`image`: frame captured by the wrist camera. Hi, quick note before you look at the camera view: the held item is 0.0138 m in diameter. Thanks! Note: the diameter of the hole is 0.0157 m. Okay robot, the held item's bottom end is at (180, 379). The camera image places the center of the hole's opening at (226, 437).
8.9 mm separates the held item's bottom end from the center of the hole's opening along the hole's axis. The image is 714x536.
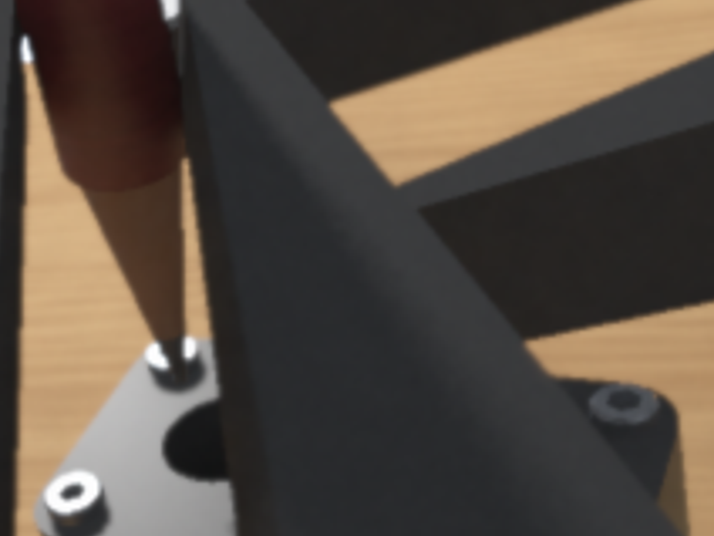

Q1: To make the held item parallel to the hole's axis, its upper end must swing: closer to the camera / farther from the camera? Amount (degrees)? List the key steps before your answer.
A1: Lower end at (180, 379)
30 mm back along its center line: (130, 173)
If it were straight, that would be at (116, 153)
The difference has a component of 19.3 px closer to the camera
At about 4.4 px/mm, that's 19.3 / 4.4 = 4.4 mm
Its upper end leans asin(4.4 / 30) = 8° that way, so its lower end points farther from the camera
So: farther, 8 degrees

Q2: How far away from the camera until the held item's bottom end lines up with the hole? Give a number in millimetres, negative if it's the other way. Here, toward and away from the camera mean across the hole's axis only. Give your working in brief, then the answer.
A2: Lower end at (180, 379), hole at (226, 437)
Gap along the axis ≈ 8.9 mm
Pushed straight in, it lands at (197, 439)
Its miss has a component of 5.1 px farther from the camera
Scale that way ≈ 5.39 px/mm
Offset = 5.1 / 5.39 = 0.9 mm
So: -0.9

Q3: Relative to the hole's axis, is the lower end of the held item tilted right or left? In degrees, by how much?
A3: left, 2 degrees

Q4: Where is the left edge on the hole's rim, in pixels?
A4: (161, 454)

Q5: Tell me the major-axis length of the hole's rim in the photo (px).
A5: 134 px

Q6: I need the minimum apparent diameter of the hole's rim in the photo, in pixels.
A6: 84 px
